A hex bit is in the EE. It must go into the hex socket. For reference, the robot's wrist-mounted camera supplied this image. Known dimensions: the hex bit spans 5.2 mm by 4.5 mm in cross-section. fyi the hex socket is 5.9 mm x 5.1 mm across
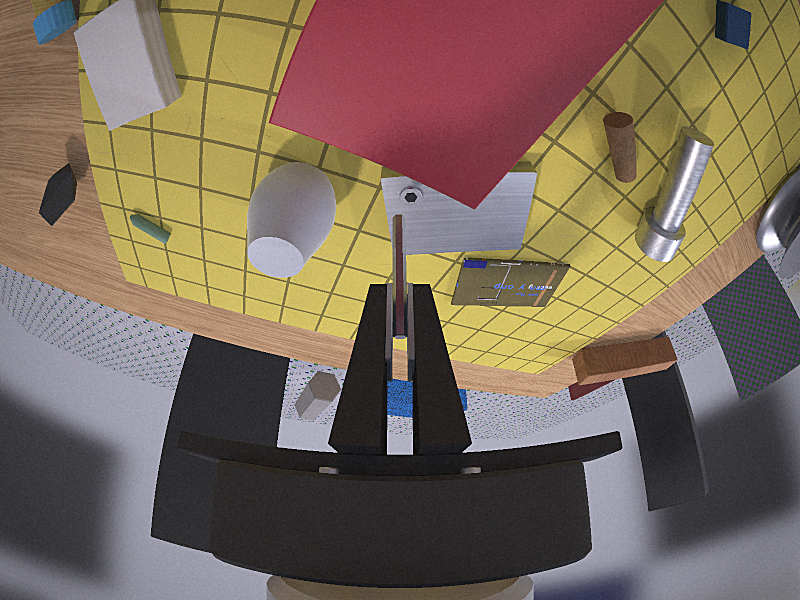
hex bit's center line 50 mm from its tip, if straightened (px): (398, 321)
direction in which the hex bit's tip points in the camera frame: [-0.01, -0.91, 0.41]
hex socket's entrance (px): (410, 197)
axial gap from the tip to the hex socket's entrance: 14 mm
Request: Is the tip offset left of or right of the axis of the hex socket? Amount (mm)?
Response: left, 5 mm
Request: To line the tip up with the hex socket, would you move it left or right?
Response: right
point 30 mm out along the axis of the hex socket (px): (412, 244)
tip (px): (398, 217)
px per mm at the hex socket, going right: 2.3
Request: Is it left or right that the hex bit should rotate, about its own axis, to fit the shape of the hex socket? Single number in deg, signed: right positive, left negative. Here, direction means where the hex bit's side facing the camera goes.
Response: -6
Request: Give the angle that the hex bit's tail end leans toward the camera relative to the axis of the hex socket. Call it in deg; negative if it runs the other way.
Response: -12
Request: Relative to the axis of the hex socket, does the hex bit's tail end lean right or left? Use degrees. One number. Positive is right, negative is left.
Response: 0
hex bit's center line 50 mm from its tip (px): (400, 334)
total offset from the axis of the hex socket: 5 mm
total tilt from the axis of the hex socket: 12 degrees
